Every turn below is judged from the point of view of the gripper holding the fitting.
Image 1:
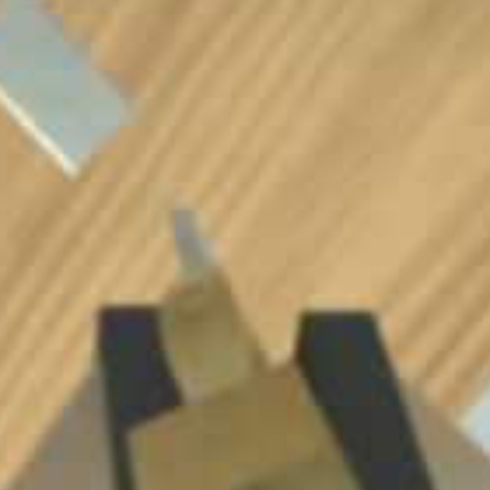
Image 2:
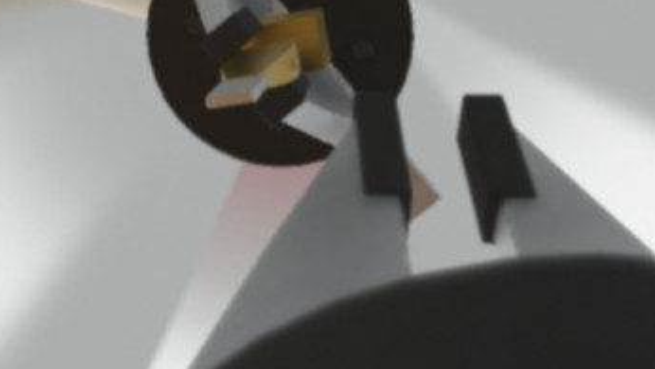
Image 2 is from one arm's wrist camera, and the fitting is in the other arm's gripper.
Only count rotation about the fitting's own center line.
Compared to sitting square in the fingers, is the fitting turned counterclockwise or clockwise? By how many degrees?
counterclockwise, 29.3°
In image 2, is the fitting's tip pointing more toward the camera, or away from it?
toward
